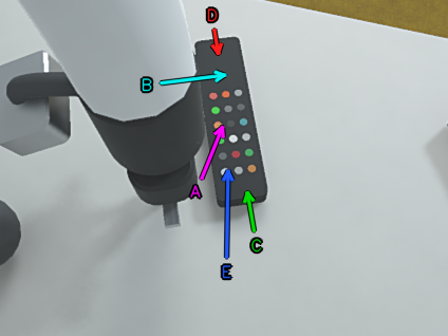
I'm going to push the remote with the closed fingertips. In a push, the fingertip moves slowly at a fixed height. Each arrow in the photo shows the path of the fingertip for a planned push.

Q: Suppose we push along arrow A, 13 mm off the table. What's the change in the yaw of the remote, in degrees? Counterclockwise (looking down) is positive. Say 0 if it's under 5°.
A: 11
